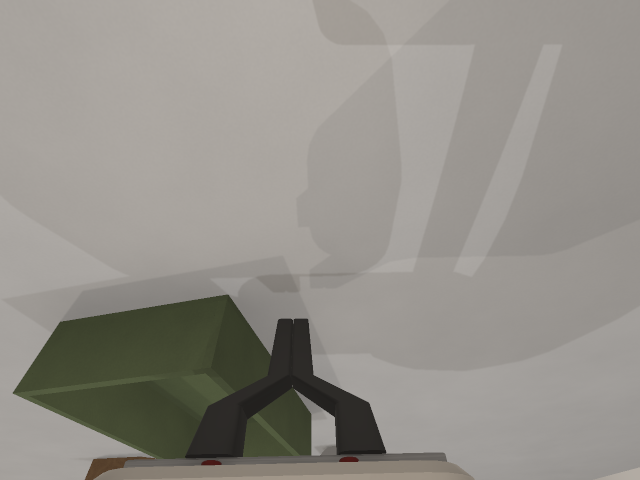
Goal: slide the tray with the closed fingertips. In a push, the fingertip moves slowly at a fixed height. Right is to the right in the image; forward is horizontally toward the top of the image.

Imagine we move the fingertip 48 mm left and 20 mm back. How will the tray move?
It slides, and turns counterclockwise by about 15° (seen from above).

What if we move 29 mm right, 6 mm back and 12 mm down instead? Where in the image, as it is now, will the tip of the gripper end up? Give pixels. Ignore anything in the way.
(359, 309)
